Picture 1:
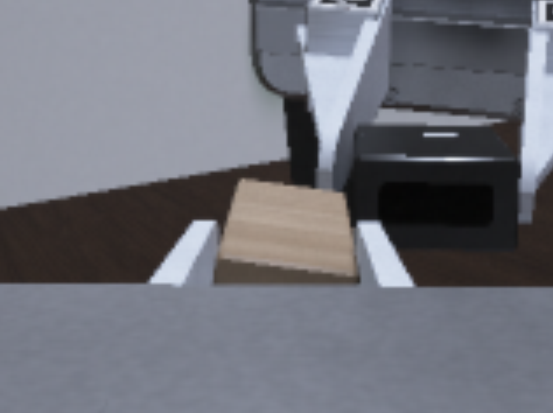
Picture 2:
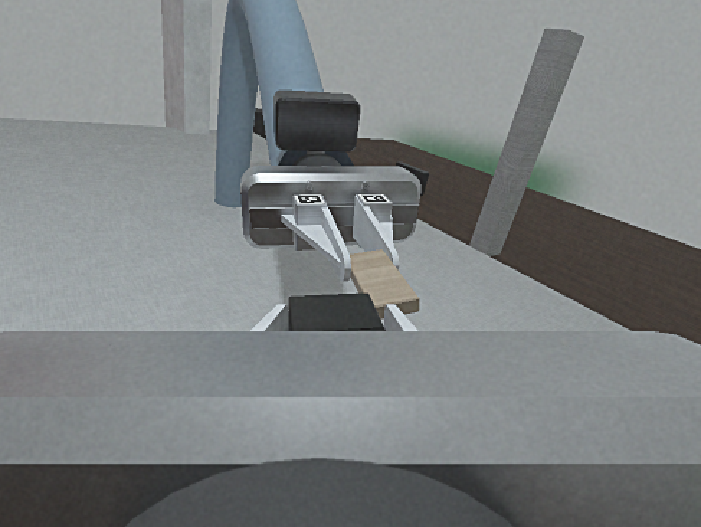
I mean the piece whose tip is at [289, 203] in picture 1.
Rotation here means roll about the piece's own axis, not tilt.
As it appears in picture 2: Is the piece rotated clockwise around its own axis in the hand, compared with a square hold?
no
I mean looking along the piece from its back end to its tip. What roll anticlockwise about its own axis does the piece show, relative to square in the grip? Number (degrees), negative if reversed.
-7
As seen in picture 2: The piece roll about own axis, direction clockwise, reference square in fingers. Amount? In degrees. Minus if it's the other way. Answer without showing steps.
-7
